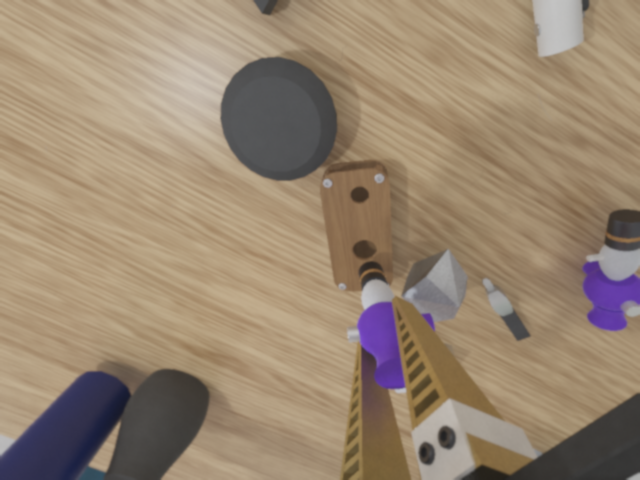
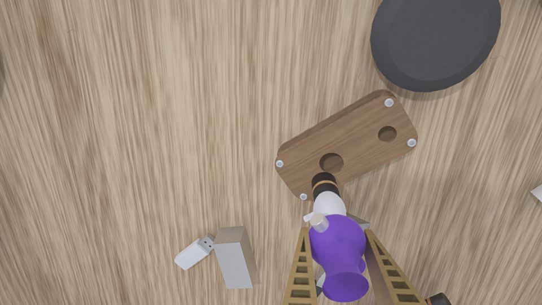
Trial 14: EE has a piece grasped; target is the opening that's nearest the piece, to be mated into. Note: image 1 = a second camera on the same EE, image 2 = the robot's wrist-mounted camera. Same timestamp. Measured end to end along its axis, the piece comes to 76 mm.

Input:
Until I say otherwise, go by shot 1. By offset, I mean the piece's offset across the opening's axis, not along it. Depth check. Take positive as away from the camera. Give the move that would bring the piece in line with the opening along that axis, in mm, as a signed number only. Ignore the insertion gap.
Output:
-7.7
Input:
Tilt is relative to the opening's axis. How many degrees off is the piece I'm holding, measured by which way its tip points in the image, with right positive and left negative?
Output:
-7.8°
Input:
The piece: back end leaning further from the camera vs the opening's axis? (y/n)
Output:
No
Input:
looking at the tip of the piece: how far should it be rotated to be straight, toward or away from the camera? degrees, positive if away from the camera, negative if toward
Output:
-2.9°
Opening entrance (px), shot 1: [364, 250]
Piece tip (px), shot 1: [370, 270]
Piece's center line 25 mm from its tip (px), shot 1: [377, 296]
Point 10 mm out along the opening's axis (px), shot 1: [364, 259]
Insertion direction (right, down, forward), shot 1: [0.12, -0.52, 0.84]
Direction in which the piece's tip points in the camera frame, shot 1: [-0.01, -0.48, 0.88]
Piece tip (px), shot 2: [323, 181]
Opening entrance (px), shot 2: [331, 163]
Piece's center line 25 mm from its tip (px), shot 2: [328, 207]
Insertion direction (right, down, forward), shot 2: [0.13, -0.42, 0.90]
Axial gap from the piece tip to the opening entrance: 11.6 mm
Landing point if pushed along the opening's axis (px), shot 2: [323, 172]
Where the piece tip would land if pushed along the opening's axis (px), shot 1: [370, 260]
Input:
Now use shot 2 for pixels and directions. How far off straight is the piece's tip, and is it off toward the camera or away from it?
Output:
5.9°, toward the camera
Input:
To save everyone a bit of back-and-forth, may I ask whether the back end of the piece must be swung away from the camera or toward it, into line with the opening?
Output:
Toward
